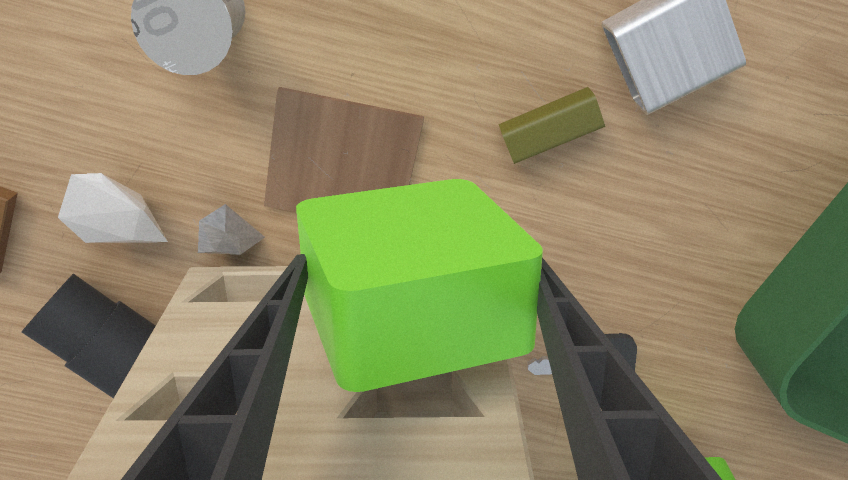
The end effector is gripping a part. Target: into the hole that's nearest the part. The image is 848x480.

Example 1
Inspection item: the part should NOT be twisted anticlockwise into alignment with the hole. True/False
True

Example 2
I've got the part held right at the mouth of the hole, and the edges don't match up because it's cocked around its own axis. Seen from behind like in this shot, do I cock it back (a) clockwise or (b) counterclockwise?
a

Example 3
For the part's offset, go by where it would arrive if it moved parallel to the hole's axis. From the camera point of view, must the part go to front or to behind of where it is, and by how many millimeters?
To front, 3.0 mm

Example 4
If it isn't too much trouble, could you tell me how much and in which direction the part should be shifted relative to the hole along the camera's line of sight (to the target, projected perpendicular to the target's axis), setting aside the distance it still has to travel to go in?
3.0 mm toward the camera

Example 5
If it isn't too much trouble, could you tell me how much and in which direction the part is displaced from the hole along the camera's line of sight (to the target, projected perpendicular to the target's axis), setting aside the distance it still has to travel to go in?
3.0 mm away from the camera
